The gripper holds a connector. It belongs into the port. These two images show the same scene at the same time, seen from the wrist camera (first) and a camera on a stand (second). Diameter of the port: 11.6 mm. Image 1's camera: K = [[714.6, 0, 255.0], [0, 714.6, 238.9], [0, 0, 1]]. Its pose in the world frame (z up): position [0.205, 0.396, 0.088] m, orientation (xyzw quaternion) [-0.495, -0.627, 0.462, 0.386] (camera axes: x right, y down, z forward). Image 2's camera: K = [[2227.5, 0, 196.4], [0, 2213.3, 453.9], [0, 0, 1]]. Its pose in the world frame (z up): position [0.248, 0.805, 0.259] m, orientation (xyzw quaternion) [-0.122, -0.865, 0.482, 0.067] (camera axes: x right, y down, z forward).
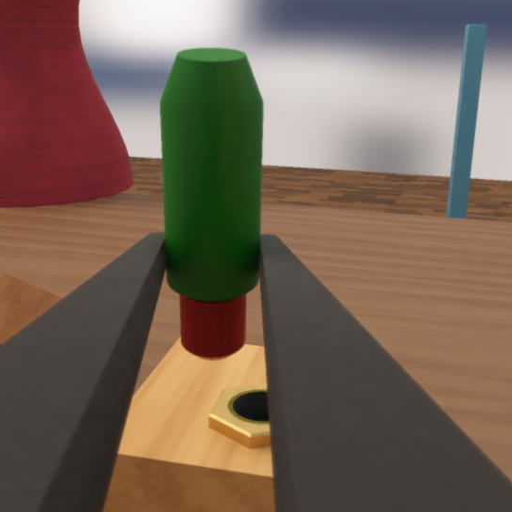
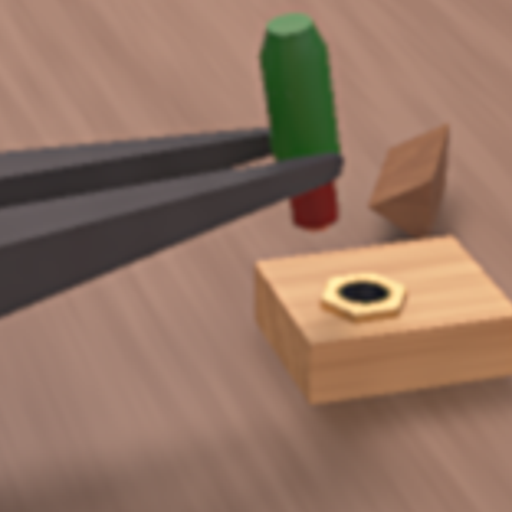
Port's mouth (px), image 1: (262, 406)
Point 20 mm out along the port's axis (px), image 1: (265, 309)
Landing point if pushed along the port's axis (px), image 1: (212, 426)
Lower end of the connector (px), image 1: (213, 347)
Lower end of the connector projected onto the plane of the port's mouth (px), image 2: (314, 283)
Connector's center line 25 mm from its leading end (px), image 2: (303, 128)
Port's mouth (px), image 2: (364, 292)
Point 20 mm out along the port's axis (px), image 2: (367, 214)
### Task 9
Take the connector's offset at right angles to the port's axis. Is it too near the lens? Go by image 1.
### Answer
Yes
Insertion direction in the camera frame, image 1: [-0.03, 0.96, 0.28]
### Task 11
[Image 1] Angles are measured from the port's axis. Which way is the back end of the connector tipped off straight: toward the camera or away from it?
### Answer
The back end is tipped toward the camera.
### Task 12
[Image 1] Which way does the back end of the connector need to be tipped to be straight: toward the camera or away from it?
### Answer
The back end needs to be tipped away from the camera.
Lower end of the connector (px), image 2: (316, 223)
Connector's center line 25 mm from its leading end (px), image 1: (212, 217)
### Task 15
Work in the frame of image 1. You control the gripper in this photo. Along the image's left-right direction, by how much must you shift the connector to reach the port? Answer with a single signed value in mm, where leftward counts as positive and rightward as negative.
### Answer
-9 mm
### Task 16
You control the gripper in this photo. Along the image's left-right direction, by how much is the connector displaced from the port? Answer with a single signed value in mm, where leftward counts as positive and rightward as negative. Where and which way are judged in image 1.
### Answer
+9 mm
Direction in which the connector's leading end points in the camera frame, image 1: [-0.02, 0.90, 0.43]
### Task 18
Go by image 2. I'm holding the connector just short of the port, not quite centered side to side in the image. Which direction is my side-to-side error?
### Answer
Leftward.
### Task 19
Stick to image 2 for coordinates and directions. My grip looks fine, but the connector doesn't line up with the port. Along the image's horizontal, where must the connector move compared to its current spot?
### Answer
To the right of it.
